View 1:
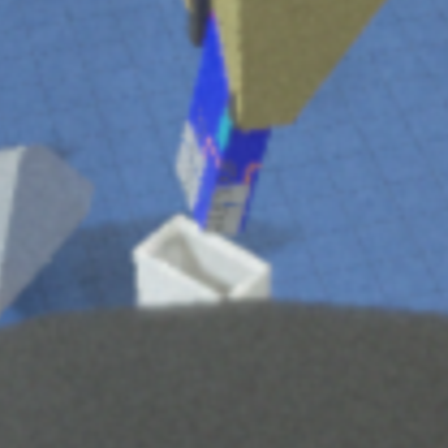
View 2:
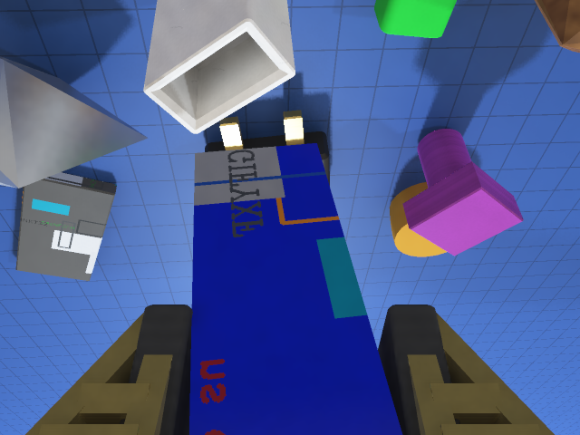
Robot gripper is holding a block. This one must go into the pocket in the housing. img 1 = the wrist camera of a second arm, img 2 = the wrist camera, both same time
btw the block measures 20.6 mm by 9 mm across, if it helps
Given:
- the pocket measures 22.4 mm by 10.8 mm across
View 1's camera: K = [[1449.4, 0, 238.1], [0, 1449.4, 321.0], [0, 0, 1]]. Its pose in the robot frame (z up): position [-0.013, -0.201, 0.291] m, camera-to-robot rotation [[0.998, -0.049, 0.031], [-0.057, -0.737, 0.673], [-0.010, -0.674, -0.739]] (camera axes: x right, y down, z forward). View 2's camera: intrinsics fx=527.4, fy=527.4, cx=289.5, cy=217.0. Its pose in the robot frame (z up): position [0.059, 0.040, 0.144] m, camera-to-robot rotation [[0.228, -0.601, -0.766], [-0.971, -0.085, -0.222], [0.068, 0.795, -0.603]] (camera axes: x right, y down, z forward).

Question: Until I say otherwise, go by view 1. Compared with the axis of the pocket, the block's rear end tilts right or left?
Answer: Right
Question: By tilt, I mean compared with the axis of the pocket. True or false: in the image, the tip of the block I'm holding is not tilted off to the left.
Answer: False
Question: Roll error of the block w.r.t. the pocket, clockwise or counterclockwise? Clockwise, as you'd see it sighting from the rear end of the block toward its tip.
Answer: Clockwise
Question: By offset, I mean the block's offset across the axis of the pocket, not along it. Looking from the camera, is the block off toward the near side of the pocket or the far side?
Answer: Near side
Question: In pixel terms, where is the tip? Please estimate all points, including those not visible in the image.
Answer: [208, 201]
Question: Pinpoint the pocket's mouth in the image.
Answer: [202, 258]
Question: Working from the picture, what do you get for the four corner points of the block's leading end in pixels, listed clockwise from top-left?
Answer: [176, 168], [215, 167], [242, 234], [201, 236]
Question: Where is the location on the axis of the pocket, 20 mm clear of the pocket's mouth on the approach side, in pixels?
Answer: [199, 193]
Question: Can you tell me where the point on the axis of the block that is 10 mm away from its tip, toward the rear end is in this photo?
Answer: [217, 166]
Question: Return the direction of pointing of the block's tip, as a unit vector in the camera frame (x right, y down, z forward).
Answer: [-0.20, 0.66, 0.72]
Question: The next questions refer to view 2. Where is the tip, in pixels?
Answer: [257, 168]
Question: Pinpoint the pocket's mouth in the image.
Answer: [219, 83]
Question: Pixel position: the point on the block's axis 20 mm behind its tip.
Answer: [268, 248]
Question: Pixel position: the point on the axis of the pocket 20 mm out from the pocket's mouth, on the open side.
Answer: [217, 154]
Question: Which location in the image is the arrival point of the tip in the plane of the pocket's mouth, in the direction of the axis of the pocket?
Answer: [254, 80]
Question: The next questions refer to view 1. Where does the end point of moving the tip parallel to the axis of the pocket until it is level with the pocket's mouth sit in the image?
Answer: [211, 279]
